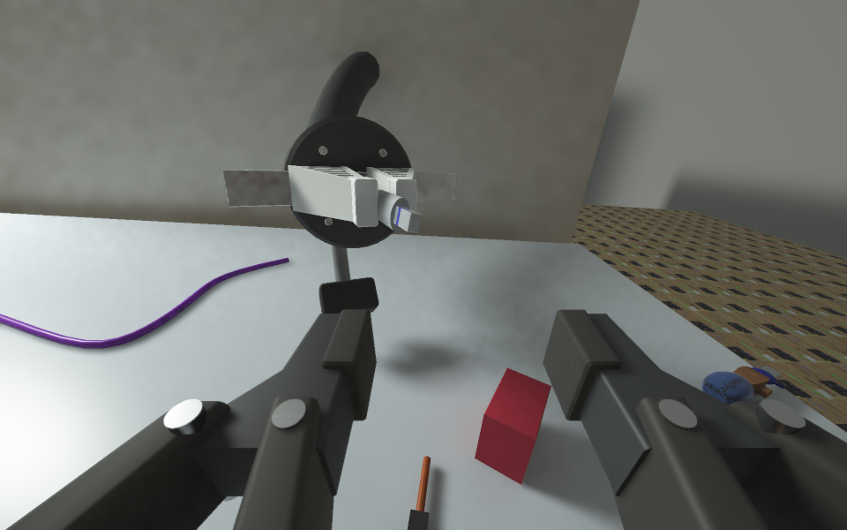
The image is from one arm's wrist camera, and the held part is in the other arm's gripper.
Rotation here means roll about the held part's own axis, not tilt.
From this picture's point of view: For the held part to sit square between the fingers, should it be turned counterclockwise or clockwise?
counterclockwise

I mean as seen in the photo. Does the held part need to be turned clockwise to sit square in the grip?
no
